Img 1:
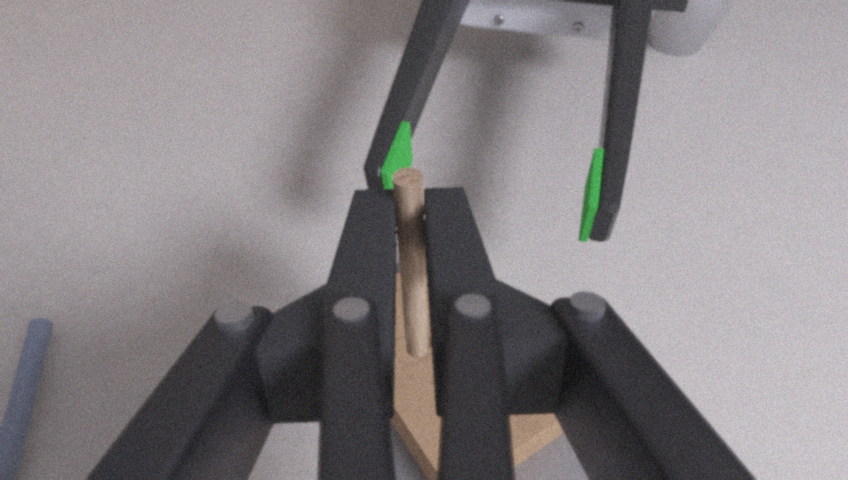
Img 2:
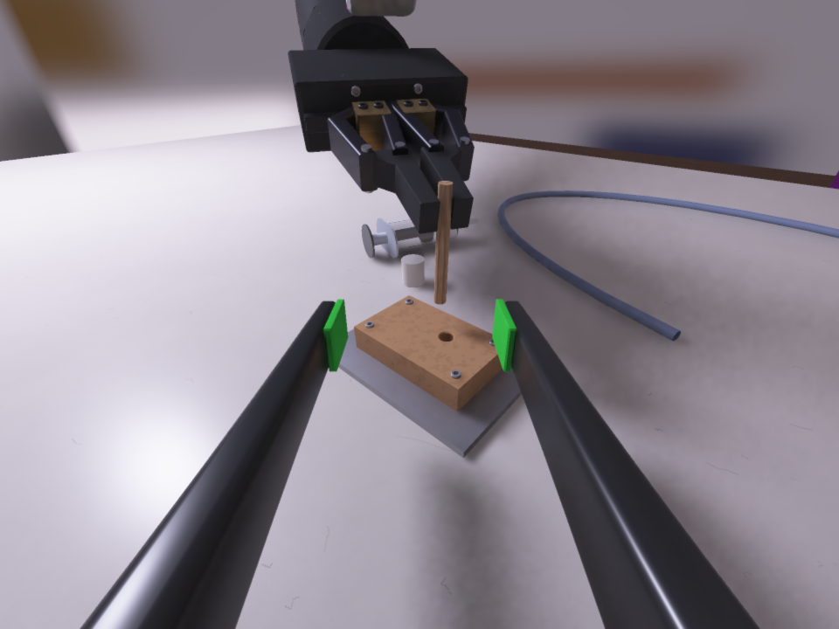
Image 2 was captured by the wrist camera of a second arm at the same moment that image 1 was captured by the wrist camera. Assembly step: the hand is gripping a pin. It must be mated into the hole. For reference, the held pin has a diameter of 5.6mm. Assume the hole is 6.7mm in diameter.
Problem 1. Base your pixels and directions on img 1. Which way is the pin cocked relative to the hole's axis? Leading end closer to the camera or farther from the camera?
Closer
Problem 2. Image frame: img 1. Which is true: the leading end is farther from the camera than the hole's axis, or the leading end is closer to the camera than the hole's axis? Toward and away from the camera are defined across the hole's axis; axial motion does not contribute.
Closer
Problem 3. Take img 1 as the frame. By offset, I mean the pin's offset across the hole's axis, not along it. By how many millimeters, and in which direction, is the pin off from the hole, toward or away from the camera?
10.2 mm toward the camera
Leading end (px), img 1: (417, 347)
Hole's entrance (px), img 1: (417, 342)
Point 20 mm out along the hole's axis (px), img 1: (416, 298)
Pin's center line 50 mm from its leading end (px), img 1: (408, 193)
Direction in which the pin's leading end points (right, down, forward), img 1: [0.02, 0.72, 0.69]
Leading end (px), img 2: (439, 301)
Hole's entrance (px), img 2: (446, 336)
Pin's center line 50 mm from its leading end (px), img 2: (445, 193)
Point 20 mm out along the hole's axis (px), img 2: (447, 299)
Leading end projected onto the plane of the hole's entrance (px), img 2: (439, 324)
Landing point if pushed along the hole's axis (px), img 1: (418, 374)
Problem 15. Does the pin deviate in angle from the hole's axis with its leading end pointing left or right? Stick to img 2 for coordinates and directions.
Left
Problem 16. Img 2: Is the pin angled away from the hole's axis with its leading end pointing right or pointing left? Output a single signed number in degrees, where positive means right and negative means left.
-2
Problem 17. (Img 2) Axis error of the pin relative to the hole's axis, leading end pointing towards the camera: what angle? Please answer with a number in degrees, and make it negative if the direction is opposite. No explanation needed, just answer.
-2
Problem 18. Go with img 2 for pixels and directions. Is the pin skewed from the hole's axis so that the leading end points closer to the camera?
No
